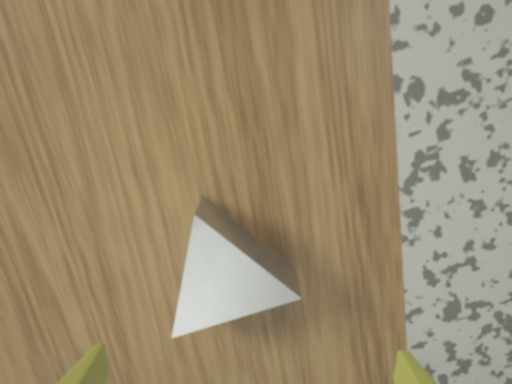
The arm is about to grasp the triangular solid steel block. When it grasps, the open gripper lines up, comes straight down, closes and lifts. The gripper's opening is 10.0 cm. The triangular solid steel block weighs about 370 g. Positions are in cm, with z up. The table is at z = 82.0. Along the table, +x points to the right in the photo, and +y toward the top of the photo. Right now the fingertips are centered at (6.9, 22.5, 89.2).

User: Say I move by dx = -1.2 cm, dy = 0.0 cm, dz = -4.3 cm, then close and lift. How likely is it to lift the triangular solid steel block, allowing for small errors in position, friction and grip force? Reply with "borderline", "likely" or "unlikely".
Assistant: unlikely
